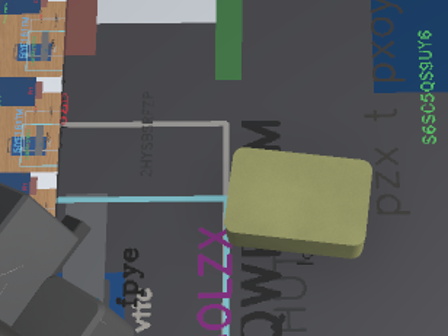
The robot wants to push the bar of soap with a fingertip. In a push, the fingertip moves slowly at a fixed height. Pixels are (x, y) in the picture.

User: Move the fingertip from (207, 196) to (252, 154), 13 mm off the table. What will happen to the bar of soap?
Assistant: It slides, and turns clockwise by about 20° (seen from above).
